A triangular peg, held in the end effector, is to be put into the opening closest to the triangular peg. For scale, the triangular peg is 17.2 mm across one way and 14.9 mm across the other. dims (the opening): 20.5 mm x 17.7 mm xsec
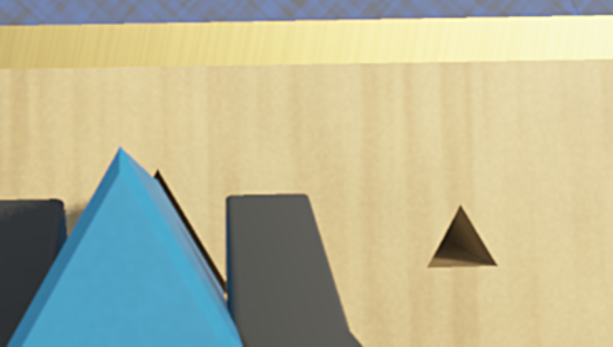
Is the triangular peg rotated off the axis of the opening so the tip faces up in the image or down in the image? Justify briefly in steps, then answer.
Tip at (158, 254)
50 mm back along its center line: (143, 268)
If it were straight, that would be at (157, 318)
The difference has a component of 49.1 px up in the image
At about 10.35 px/mm, that's 49.1 / 10.35 = 4.7 mm
Its tail end leans asin(4.7 / 50) = 5° that way, so its tip points down in the image
Answer: Down
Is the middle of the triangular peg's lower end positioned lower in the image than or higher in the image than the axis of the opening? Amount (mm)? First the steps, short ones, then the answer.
Tip at (158, 254), opening at (159, 253)
Gap along the axis ≈ 3.4 mm
Pushed straight in, it lands at (159, 251)
Its miss has a component of 1.6 px up in the image
Scale that way ≈ 7.24 px/mm
Offset = 1.6 / 7.24 = 0.2 mm
Answer: Higher, 0.2 mm
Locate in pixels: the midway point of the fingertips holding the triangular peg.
(146, 238)
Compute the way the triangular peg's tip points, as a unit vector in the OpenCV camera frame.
[-0.02, 0.16, 0.99]
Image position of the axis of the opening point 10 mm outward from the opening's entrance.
(158, 262)
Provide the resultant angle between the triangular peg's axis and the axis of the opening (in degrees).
6 degrees
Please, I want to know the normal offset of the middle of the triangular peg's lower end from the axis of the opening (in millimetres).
0.2 mm
